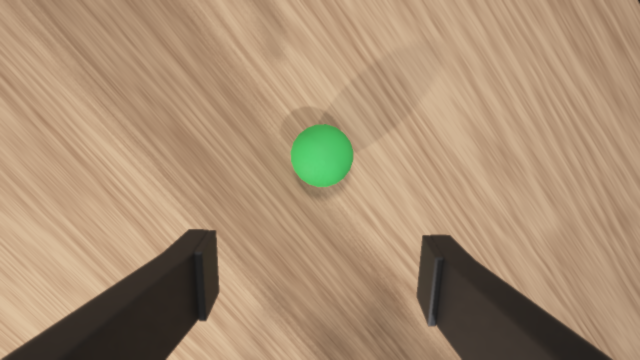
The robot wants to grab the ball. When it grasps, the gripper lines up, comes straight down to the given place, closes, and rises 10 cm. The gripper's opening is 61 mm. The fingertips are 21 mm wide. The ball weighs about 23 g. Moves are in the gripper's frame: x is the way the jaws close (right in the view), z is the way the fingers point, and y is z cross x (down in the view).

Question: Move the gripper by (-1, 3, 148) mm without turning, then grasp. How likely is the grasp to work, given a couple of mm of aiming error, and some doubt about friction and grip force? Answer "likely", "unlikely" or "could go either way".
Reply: could go either way

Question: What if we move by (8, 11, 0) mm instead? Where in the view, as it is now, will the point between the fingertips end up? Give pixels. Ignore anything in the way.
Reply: (343, 296)

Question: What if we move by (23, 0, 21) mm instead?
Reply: (384, 236)
